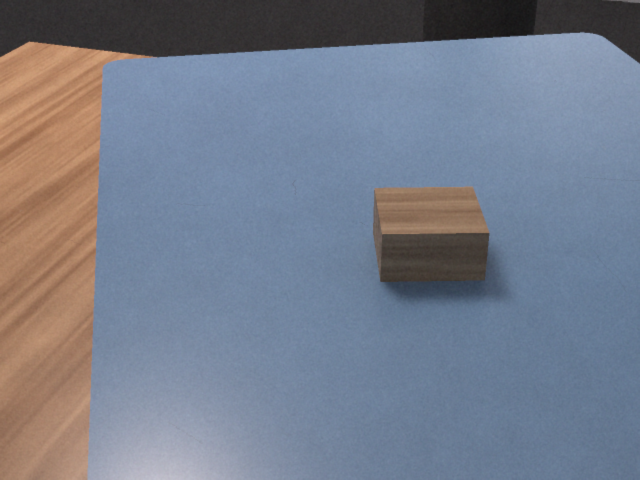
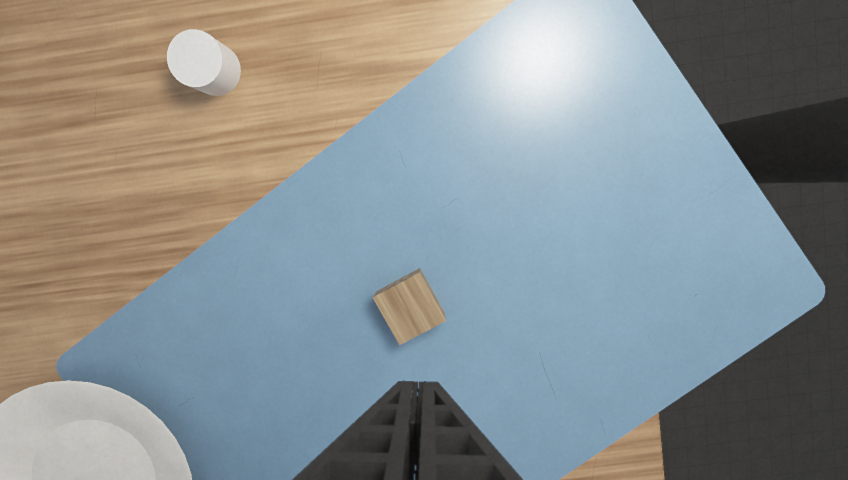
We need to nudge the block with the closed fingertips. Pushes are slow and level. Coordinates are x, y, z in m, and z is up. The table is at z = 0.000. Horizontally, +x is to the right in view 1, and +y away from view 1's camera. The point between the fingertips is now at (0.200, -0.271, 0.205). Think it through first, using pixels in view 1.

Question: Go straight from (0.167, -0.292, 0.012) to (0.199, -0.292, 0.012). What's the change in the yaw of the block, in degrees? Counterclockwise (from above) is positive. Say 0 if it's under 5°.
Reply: Center of mass: (428, 232)
Path: (302, 229) to (389, 228)
Looking along the push, its line passes 0.001 m right of the center of mass.
That leaves almost no lever to turn it.
Answer: 0
